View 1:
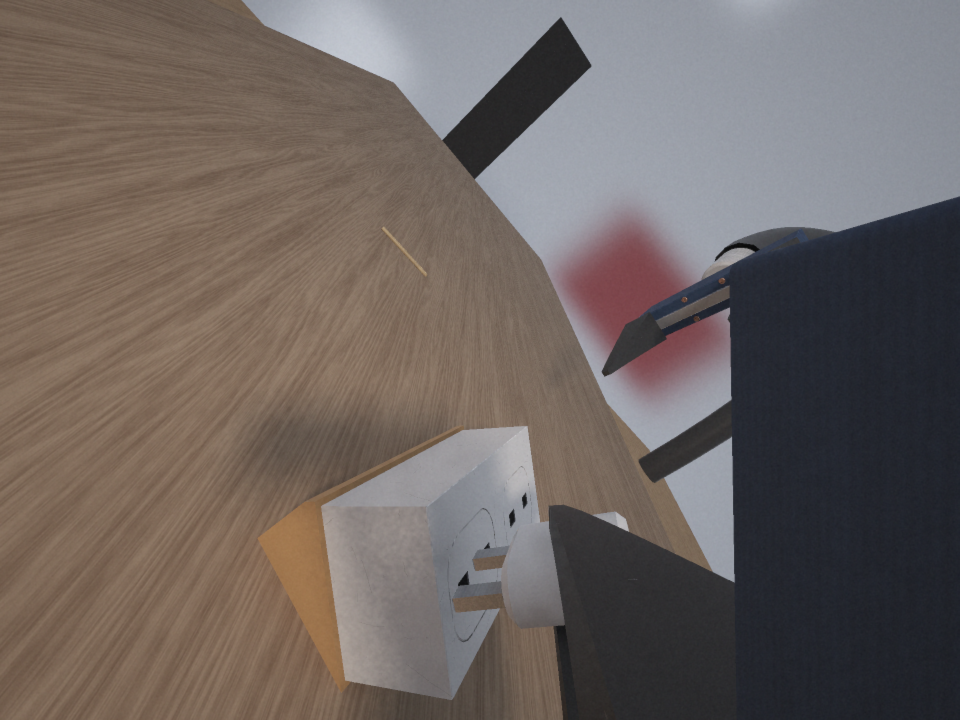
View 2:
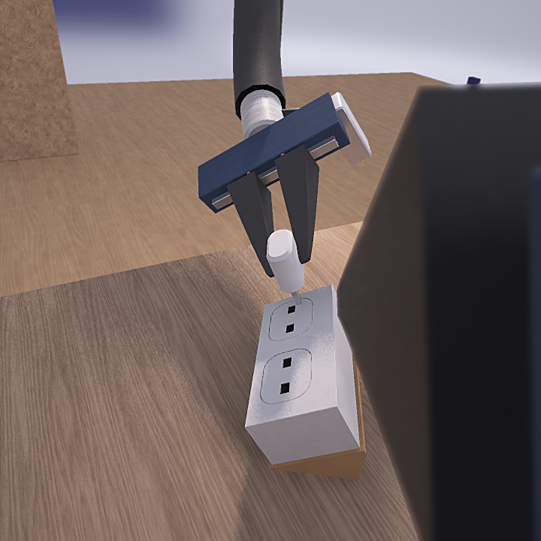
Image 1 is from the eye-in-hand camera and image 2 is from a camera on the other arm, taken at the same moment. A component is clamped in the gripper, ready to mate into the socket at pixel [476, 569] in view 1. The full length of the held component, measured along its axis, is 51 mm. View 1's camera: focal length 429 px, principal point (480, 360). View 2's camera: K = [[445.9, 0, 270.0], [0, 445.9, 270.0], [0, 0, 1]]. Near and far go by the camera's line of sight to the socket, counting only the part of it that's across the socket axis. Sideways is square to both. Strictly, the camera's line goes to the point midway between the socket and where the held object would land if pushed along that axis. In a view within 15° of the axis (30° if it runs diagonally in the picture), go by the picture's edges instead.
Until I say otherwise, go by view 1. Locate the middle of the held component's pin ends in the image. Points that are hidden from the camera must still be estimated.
(466, 578)

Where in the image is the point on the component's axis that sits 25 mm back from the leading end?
(545, 568)

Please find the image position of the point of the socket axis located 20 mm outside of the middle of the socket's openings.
(529, 572)

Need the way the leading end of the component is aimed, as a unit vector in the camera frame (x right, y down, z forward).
[-0.94, 0.23, 0.24]

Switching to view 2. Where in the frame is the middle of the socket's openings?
(290, 318)

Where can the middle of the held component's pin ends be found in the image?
(298, 292)

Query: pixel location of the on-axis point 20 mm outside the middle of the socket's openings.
(279, 298)

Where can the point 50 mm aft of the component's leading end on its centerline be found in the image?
(278, 243)

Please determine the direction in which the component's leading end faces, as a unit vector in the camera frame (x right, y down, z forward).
[0.33, 0.73, 0.60]

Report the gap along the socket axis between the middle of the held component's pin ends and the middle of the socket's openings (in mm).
6.3 mm

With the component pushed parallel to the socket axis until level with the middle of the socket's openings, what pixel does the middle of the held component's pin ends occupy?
(302, 298)

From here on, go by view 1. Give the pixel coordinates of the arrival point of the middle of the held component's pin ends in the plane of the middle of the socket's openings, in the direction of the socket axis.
(447, 576)

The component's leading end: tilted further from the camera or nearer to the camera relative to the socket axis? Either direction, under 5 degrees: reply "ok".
ok

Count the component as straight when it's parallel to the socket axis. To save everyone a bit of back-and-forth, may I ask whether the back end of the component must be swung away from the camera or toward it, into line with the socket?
Toward

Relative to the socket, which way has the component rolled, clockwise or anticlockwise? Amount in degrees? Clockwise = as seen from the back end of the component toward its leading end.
0 degrees

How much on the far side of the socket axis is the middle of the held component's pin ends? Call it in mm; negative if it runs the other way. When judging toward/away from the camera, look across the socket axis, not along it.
-22.5

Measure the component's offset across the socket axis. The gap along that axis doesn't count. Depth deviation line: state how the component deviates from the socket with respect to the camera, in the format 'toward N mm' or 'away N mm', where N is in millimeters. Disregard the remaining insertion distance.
toward 22.5 mm

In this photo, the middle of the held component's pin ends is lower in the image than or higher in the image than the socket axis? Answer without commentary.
lower

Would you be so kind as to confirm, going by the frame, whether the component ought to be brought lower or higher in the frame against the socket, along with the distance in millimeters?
Higher, 2.9 mm

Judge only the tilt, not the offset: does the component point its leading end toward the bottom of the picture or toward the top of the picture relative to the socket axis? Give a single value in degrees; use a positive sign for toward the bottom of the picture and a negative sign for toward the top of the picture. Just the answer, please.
9

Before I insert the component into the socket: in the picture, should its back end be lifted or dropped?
Dropped

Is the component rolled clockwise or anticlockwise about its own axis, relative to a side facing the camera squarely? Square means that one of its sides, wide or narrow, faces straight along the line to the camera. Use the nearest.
anticlockwise

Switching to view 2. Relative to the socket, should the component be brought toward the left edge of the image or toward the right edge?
It should be brought toward the left edge.

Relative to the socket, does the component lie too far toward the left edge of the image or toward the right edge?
It lies too far toward the right edge.

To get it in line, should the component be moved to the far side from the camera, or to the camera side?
To the camera side, 17.1 mm.
